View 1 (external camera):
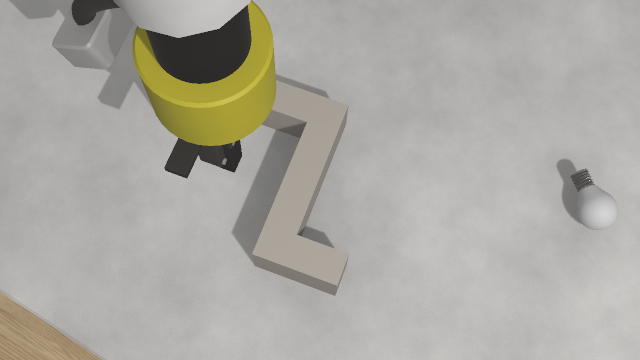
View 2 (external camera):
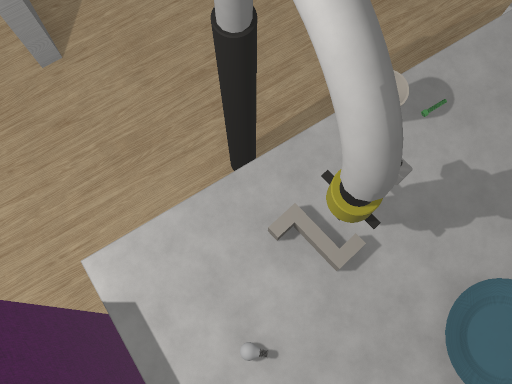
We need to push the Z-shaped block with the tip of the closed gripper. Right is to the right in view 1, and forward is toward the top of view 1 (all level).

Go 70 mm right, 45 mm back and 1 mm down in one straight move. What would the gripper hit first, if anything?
The Z-shaped block
